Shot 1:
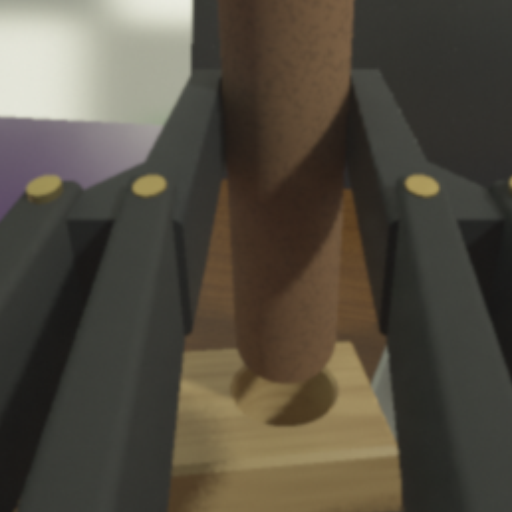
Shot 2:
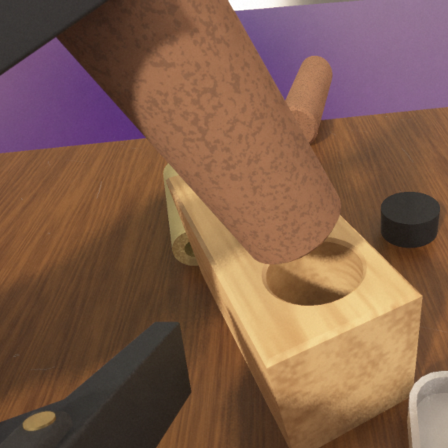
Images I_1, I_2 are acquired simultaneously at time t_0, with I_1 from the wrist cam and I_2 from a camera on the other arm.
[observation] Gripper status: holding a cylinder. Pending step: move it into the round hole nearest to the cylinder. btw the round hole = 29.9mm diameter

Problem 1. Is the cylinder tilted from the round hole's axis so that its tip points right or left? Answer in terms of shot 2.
Right
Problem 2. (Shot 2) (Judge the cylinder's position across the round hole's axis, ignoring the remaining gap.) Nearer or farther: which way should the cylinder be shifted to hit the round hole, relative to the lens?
Farther
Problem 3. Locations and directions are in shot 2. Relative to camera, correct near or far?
Far
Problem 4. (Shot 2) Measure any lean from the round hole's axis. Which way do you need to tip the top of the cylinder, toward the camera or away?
away
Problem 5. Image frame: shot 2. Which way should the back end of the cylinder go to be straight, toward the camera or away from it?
Away from the camera, by 4.0°.
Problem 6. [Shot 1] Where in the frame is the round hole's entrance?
(284, 386)
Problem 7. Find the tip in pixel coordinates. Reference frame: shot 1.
(285, 339)
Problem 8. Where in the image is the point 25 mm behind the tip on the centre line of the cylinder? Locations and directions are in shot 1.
(285, 273)
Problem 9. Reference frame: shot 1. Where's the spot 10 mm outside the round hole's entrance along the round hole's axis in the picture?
(285, 352)
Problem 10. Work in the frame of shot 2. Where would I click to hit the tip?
(296, 227)
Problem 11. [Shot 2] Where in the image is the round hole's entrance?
(314, 268)
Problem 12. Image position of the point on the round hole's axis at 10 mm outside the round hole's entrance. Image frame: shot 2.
(310, 241)
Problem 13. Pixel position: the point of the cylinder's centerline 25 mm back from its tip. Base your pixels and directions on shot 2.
(243, 154)
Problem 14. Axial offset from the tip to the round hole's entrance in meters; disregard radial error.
0.016 m
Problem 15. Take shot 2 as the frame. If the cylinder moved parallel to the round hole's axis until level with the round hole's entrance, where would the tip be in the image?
(303, 271)
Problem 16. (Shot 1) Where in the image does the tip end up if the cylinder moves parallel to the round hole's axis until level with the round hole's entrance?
(284, 394)
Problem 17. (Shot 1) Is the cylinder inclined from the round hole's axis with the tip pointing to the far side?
Yes
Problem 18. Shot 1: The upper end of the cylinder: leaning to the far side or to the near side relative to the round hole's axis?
Near side
